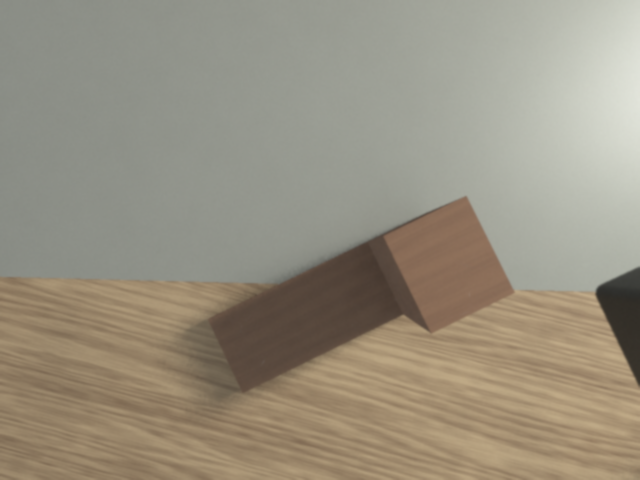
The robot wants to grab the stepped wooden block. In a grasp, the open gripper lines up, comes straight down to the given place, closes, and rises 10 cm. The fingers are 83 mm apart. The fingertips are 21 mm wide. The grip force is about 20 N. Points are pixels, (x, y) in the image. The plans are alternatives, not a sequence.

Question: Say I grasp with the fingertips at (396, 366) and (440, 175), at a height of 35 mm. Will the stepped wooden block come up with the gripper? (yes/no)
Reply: yes

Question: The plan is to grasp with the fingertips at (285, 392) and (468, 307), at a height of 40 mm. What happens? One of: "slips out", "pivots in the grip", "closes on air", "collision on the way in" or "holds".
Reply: collision on the way in

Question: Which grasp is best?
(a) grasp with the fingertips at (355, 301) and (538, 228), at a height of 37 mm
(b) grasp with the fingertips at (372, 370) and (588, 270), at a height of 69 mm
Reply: (a)

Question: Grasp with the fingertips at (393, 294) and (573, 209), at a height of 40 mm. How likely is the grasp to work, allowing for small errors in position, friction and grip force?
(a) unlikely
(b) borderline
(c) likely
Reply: c

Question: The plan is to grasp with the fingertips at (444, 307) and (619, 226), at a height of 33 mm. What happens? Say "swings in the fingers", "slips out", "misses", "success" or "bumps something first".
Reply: bumps something first

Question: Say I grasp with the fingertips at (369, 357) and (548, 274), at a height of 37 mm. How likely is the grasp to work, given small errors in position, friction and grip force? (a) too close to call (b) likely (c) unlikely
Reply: b
